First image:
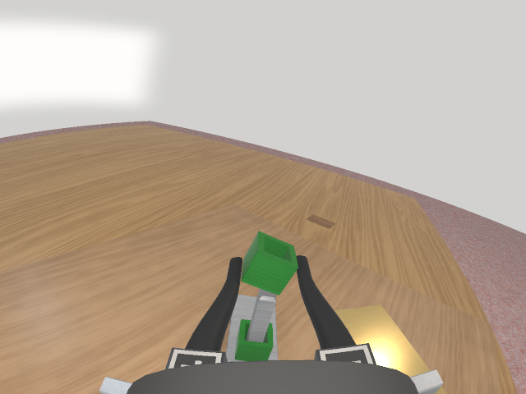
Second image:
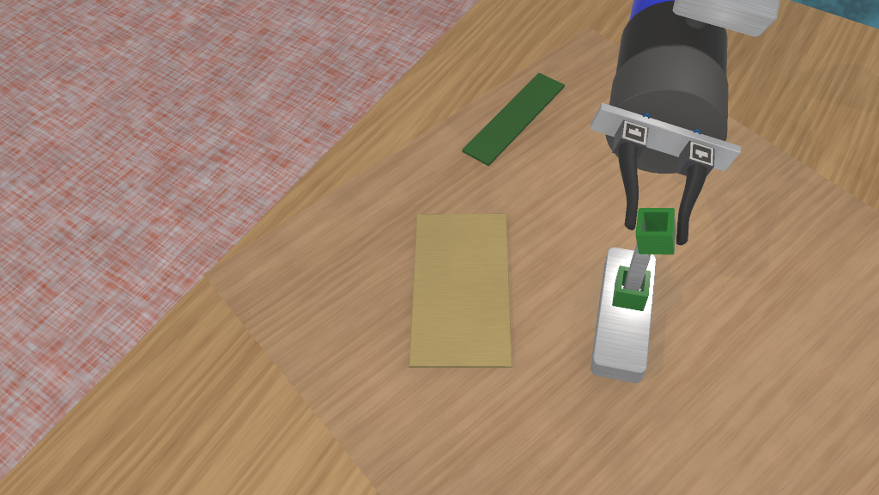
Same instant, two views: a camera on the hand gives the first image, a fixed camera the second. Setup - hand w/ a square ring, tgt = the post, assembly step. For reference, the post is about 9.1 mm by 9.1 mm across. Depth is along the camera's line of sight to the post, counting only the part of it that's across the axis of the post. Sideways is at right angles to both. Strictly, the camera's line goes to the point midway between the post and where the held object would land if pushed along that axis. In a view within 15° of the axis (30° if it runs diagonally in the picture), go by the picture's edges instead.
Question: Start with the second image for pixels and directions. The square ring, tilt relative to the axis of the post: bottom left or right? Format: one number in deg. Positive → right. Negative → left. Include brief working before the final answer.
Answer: Bottom at x=657, y=240
10 mm back along its center line: x=656, y=230
If it were straight, that would be at x=660, y=230
The difference has a component of 4.4 px left
At about 1.78 px/mm, that's 4.4 / 1.78 = 2.5 mm
Its back end leans asin(2.5 / 10) = 14° that way, so its bottom points right
Answer: 14

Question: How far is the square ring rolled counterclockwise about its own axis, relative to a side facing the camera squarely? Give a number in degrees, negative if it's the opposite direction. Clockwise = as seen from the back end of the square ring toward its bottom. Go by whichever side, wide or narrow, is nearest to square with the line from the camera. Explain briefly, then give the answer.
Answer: Across its bottom, its midline runs from x=639, y=240 to x=675, y=241
Square to the camera, that would run from x=639, y=242 to x=675, y=238
So it's rolled about 9° clockwise
Answer: -9

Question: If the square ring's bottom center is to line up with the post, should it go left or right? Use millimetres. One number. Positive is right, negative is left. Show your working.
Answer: Bottom at x=657, y=240, post at x=643, y=249
Gap along the axis ≈ 10.6 mm
Pushed straight on, it lands at x=653, y=251
Its miss has a component of 10.2 px right
Scale that way ≈ 1.71 px/mm
Offset = 10.2 / 1.71 = 6.0 mm
Answer: -6.0

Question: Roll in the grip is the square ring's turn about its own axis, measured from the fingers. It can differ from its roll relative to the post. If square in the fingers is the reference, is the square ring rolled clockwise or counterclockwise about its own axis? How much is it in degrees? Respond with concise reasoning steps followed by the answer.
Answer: Across its bottom, its midline runs from x=639, y=240 to x=675, y=241
Square in the fingers, that would run from x=639, y=240 to x=675, y=241
So it's rolled about 0°
Answer: 0°

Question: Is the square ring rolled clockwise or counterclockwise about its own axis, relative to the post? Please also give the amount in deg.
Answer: 0°
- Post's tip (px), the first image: x=268, y=292
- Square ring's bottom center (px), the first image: x=260, y=276
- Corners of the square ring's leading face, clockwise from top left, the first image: x=243, y=257, x=277, y=271, x=279, y=296, x=240, y=281
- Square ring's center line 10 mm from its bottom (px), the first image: x=269, y=261
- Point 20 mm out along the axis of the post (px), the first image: x=276, y=262
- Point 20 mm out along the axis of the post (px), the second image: x=649, y=230
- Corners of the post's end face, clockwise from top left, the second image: x=639, y=245, x=648, y=246, x=648, y=254, x=638, y=253
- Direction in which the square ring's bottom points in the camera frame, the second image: [0.29, 0.59, 0.75]
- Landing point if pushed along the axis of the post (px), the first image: x=256, y=291
